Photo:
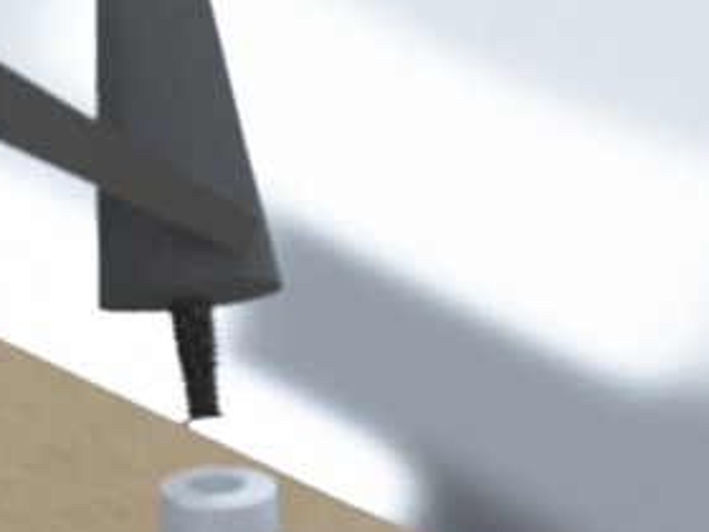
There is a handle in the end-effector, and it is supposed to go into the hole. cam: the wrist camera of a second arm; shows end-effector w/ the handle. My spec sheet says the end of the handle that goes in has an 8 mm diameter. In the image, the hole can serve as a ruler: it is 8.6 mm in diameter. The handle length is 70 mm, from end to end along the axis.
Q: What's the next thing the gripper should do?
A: Tilt the handle's rear end 6 deg right and 13 deg closer to the camera, pivoting on its tip. Shift the handle 1.6 mm right and 5.3 mm closer to the camera. Then slide it straight in.
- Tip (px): (204, 421)
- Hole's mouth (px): (216, 484)
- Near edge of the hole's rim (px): (217, 494)
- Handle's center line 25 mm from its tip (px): (184, 259)
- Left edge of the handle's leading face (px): (179, 424)
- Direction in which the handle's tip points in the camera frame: [0.12, 0.99, -0.06]
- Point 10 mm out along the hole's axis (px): (215, 417)
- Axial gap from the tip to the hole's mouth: 8.1 mm
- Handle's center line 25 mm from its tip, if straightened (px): (200, 254)
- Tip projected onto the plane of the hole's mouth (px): (205, 472)
